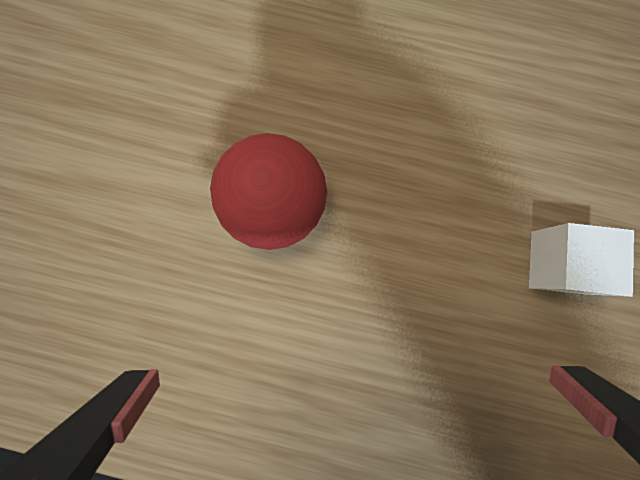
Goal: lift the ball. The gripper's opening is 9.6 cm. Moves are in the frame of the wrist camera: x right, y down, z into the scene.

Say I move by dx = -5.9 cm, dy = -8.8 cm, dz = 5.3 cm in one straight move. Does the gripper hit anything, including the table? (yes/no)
no

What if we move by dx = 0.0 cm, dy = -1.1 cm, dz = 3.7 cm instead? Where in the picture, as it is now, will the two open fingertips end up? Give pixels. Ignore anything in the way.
(204, 307) and (486, 305)

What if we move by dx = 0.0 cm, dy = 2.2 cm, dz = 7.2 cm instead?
(229, 367) and (450, 365)

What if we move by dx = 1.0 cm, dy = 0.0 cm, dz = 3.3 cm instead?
(230, 341) and (519, 338)
